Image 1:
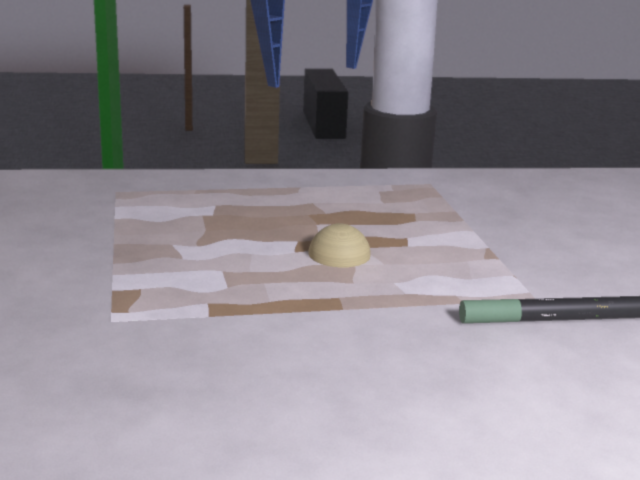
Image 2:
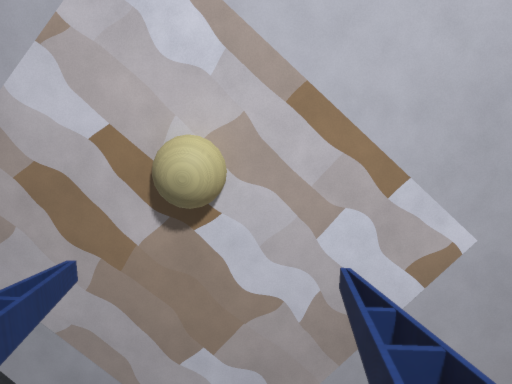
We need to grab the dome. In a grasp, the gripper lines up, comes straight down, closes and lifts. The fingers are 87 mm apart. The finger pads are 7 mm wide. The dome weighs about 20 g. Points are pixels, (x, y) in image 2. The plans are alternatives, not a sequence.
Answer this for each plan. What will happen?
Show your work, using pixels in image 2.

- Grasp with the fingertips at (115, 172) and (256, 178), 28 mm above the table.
Way in: clear.
Between the pads: nothing. They close 2 mm short of it.
Answer: The fingers miss it, and close on air.

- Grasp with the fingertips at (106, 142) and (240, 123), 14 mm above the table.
Way in: clear.
Between the pads: nothing. They close 4 mm to the side of it.
Answer: The fingers miss it, and close on air.
